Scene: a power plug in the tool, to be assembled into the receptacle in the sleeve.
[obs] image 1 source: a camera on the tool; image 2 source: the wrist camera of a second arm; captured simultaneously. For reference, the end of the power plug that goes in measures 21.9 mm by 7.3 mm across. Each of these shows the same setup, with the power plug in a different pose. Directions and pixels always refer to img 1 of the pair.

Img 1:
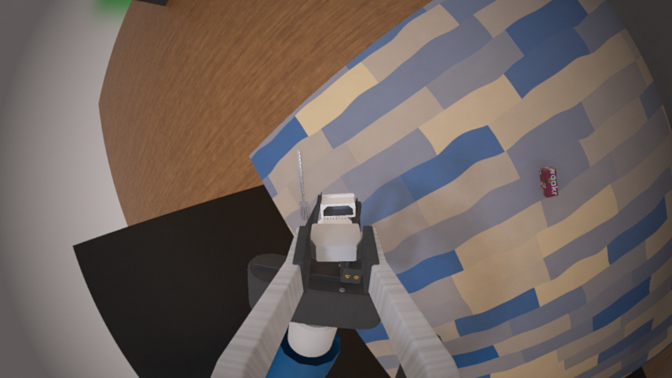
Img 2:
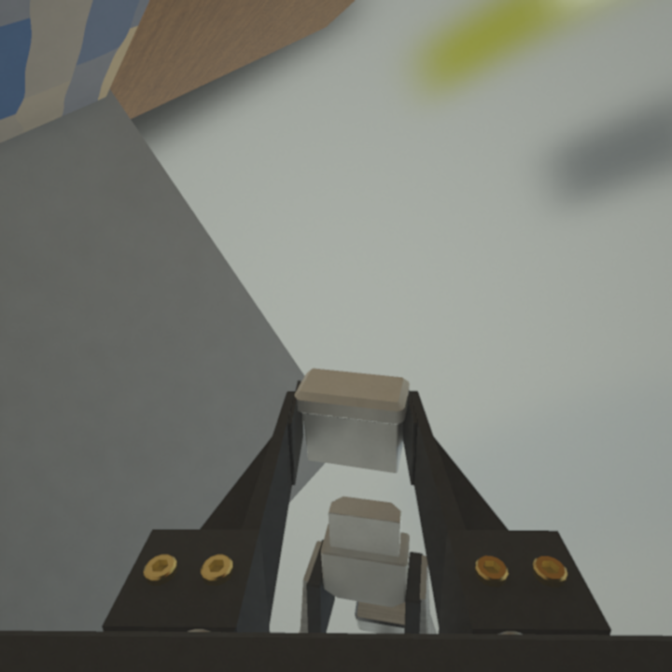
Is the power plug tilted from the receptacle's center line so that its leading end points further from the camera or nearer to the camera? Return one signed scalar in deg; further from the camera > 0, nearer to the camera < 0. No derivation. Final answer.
-1

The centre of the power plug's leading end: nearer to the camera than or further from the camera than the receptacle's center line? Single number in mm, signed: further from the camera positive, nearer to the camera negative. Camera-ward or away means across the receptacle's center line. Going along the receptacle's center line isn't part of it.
0.1

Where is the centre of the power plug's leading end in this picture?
(335, 222)

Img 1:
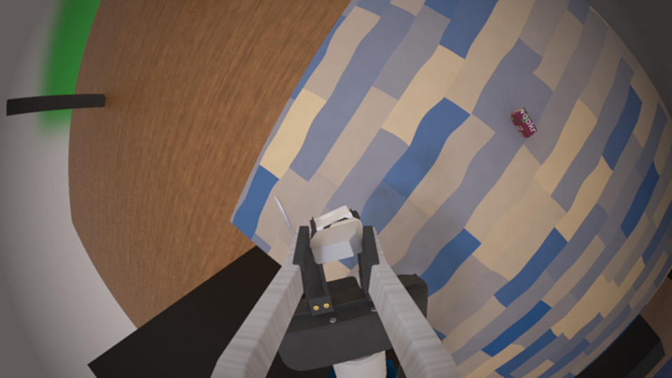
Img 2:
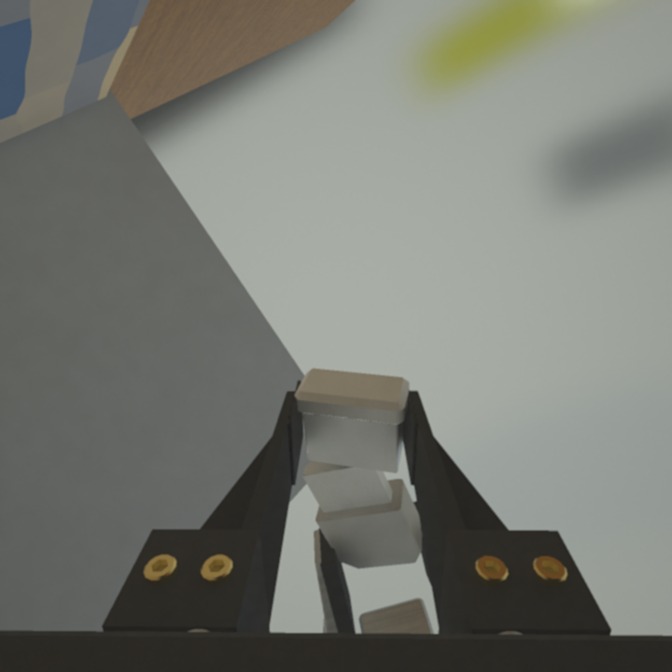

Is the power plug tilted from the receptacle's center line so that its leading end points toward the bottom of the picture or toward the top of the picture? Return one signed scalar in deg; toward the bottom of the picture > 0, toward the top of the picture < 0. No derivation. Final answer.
-8

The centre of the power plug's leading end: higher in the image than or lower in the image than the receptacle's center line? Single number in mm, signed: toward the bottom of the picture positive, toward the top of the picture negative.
-1.9

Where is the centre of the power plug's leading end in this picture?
(344, 225)

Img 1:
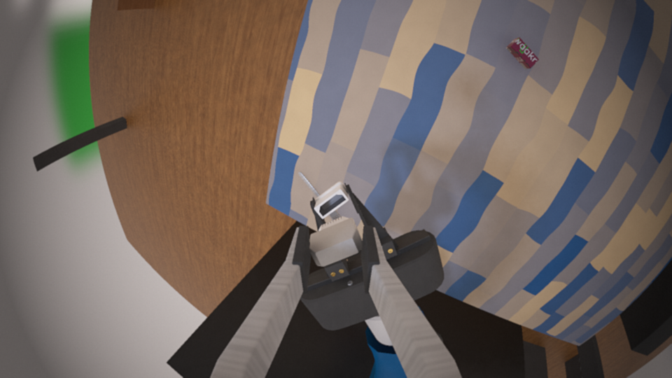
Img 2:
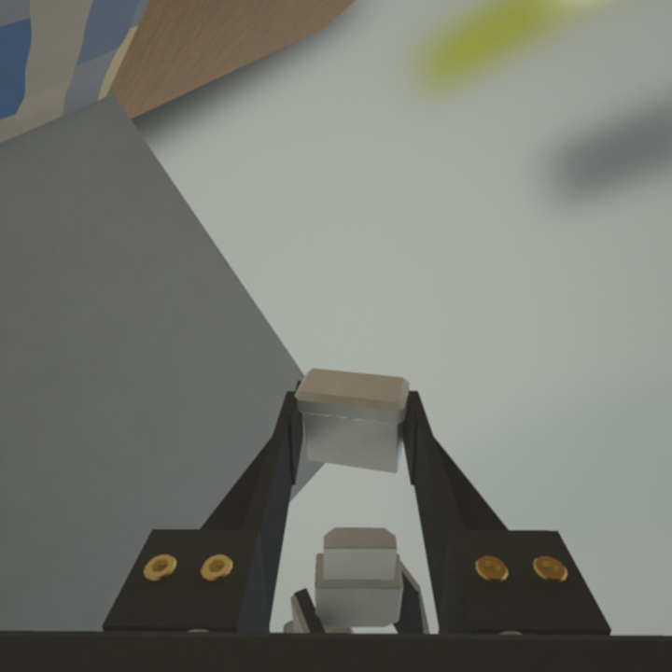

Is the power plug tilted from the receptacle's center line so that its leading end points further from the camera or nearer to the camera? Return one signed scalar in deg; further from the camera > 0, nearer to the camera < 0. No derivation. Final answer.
2

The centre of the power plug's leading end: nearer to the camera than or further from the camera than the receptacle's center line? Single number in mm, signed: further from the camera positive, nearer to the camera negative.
5.8

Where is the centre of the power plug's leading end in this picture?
(334, 225)

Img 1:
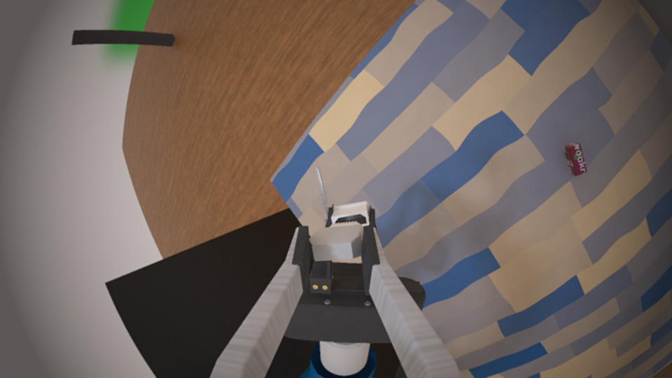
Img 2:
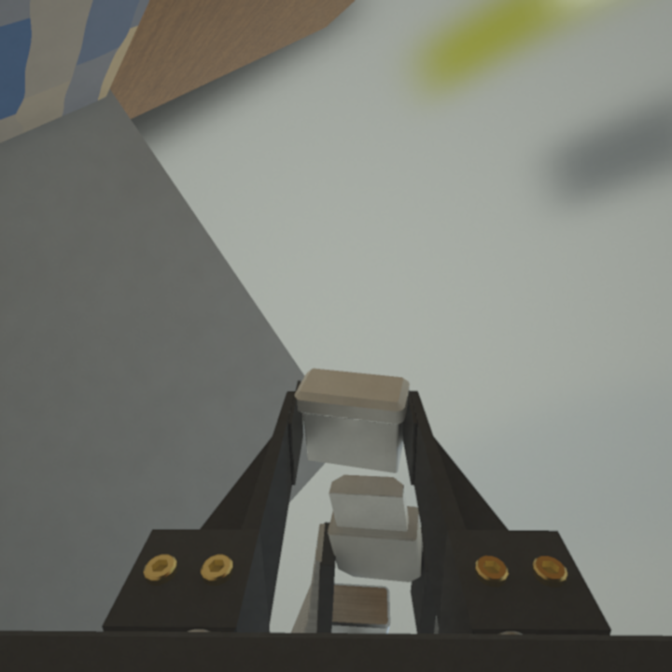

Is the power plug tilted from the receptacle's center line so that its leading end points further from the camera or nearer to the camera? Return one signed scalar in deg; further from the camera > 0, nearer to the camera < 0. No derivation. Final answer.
1

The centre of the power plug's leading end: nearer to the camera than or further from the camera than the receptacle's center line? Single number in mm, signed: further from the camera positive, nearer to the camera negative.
1.0

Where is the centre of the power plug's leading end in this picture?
(345, 227)

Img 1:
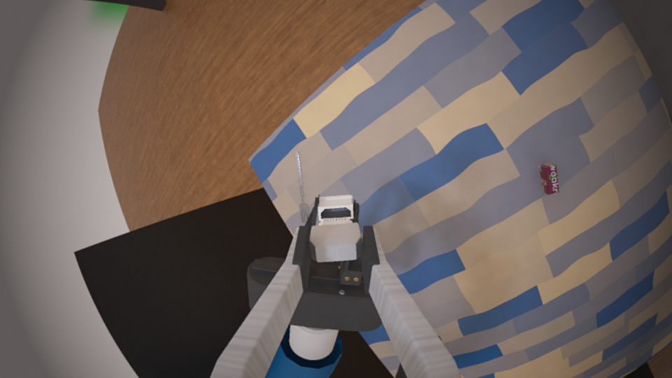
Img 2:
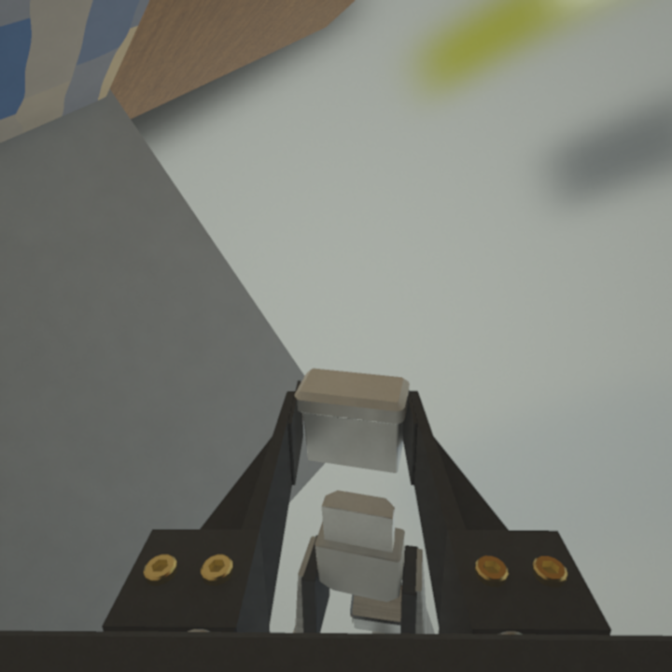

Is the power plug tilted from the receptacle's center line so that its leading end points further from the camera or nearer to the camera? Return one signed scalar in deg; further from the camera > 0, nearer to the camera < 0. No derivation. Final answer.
0

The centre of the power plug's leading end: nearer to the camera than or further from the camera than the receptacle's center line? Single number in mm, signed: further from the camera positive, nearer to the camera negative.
0.0

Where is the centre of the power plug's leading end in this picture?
(335, 223)

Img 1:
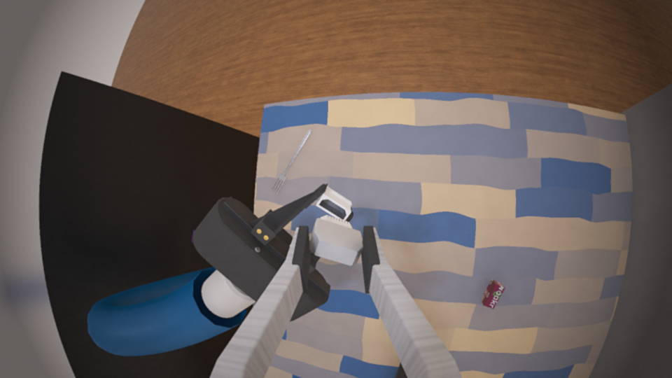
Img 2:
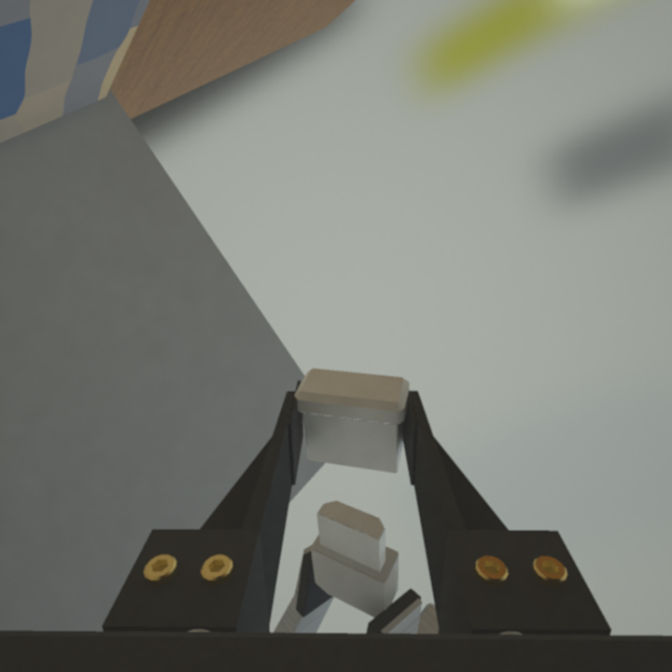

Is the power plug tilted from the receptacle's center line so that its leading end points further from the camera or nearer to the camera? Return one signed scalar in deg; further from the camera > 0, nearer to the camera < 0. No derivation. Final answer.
0

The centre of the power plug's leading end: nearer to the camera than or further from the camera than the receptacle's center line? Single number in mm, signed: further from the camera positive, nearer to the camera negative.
1.1

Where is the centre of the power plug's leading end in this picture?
(336, 223)
